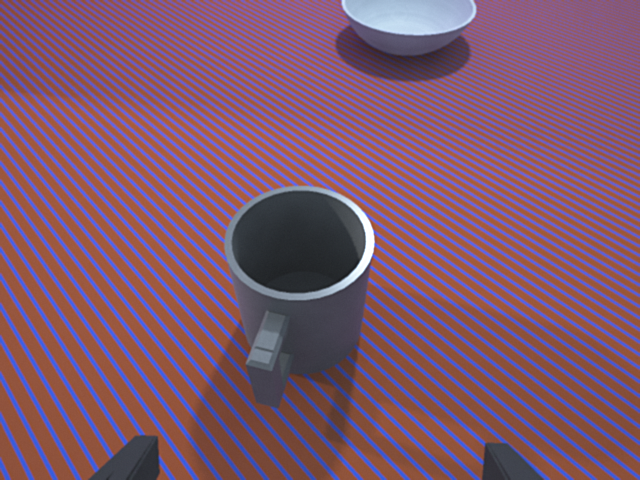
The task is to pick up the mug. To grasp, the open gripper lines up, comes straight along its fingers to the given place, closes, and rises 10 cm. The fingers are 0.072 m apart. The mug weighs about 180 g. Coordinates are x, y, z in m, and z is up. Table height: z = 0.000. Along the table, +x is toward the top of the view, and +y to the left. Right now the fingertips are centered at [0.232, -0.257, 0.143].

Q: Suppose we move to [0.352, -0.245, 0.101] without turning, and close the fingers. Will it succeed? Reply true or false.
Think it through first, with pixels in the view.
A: Open fingertips: [214, 202] and [371, 204]
Their height above the table: 0.101 m
Way in: clear.
Between the pads: nothing. They close 0.025 m to the side of it.
Answer: false
